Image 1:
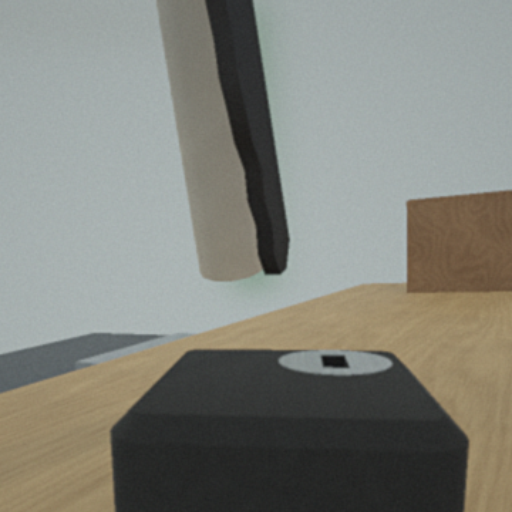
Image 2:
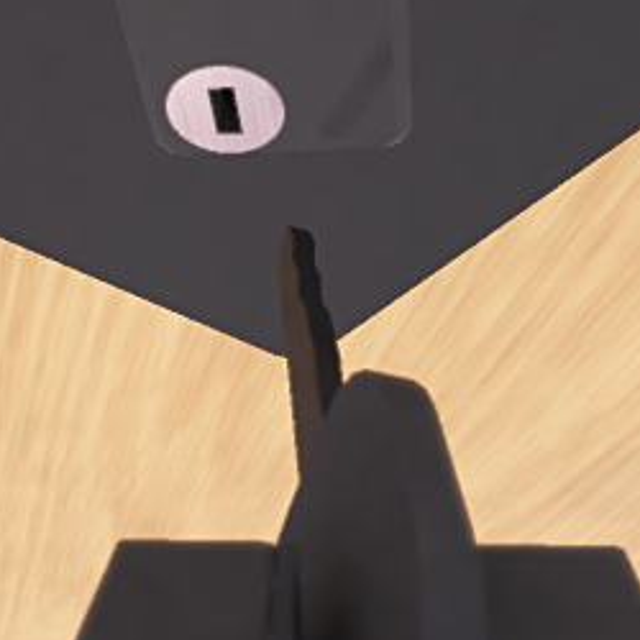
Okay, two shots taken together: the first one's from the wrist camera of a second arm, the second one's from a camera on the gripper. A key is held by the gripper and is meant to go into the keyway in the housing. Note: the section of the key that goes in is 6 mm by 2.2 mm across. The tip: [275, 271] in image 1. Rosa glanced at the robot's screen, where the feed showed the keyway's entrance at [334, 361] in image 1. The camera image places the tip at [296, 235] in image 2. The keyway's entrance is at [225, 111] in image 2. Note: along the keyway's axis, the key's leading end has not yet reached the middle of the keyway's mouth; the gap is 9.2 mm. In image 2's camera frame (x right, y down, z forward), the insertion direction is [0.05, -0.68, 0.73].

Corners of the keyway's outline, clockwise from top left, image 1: [320, 355], [344, 355], [350, 368], [323, 368]
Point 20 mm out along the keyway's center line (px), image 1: [338, 169]
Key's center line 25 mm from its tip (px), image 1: [236, 44]
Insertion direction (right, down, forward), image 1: [0.01, 0.98, 0.18]
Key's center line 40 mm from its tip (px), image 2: [340, 560]
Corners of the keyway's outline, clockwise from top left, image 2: [206, 88], [233, 86], [243, 133], [217, 134]
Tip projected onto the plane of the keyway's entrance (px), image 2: [299, 169]
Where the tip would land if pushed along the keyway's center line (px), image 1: [275, 345]
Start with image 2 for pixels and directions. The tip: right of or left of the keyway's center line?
Right
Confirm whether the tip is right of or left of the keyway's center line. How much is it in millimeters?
Right, 8.3 mm
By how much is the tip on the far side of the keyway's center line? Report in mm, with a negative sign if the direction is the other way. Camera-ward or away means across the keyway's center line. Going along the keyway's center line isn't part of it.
7.6
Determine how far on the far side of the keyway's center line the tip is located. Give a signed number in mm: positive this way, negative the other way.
7.6
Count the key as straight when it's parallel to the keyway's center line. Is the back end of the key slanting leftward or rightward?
It slants rightward.
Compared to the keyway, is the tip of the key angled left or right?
Left.
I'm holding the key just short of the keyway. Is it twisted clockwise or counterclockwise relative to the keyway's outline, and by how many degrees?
Clockwise, 24.1 degrees.
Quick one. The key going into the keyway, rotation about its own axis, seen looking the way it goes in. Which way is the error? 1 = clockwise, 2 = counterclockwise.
1
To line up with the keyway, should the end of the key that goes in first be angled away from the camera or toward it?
toward
